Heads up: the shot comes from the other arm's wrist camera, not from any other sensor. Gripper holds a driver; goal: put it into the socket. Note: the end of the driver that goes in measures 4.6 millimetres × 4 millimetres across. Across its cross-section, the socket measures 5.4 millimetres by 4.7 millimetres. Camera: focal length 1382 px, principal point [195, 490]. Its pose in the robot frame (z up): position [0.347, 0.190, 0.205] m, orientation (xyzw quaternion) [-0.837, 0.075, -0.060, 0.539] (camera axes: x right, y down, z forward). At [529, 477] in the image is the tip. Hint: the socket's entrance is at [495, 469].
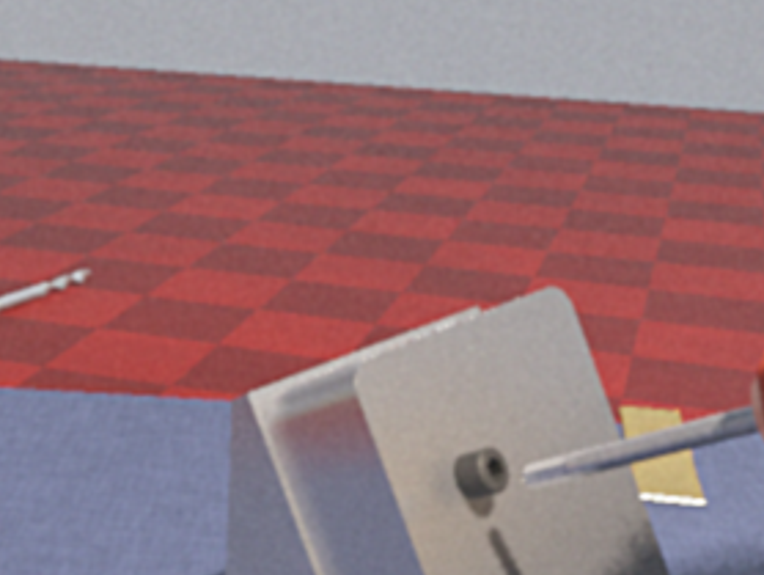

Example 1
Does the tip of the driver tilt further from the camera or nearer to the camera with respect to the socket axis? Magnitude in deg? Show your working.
Tip at [529, 477]
30 mm back along its center line: [671, 440]
If it were straight, that would be at [674, 439]
The difference has a component of 3.2 px nearer to the camera
At about 2.92 px/mm, that's 3.2 / 2.92 = 1.1 mm
Its back end leans asin(1.1 / 30) = 2° that way, so its tip points further from the camera
Final answer: 2 degrees further
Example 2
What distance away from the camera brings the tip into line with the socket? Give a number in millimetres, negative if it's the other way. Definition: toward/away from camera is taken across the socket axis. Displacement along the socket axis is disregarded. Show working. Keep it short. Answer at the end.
Tip at [529, 477], socket at [495, 469]
Gap along the axis ≈ 7.6 mm
Pushed straight in, it lands at [496, 486]
Its miss has a component of 3.6 px nearer to the camera
Scale that way ≈ 3.07 px/mm
Offset = 3.6 / 3.07 = 1.2 mm
Final answer: +1.2
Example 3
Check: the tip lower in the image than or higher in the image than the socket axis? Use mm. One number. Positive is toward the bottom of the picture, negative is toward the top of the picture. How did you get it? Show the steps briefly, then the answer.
Tip at [529, 477], socket at [495, 469]
Gap along the axis ≈ 7.6 mm
Pushed straight in, it lands at [496, 486]
Its miss has a component of 16.2 px toward the bottom of the picture
Scale that way ≈ 5.24 px/mm
Offset = 16.2 / 5.24 = 3.1 mm
Final answer: +3.1
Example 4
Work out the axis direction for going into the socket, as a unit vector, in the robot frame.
[-0.52, 0.69, -0.50]
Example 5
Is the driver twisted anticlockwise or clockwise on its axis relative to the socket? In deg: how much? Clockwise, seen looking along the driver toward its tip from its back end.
Unclear from this view: probably between 12 degrees clockwise and 34 degrees anticlockwise. I'd look again from closer, or from another side.
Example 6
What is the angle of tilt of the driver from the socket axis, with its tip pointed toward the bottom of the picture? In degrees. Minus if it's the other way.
0
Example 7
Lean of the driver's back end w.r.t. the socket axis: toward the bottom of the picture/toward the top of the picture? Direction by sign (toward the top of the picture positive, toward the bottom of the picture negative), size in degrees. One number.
0
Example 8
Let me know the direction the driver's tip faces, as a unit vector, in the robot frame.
[-0.49, 0.71, -0.51]
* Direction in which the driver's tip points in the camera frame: [-0.62, 0.20, 0.76]
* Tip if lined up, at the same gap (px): [528, 460]
